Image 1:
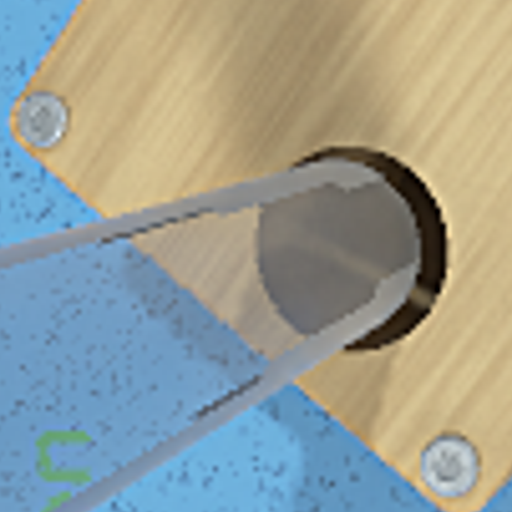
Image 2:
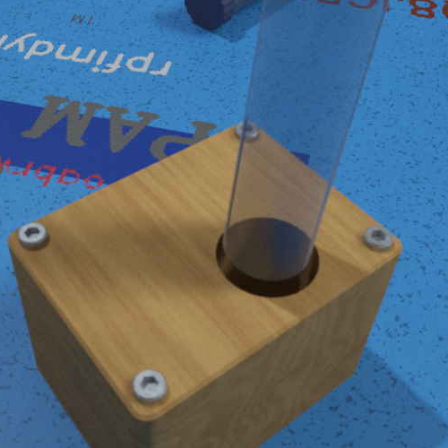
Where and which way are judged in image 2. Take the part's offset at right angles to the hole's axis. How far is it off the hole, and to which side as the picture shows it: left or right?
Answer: 1 mm to the left
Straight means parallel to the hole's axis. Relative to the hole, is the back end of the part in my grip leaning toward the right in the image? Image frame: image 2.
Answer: Yes
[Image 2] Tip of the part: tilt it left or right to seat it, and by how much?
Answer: Right by 2.5°
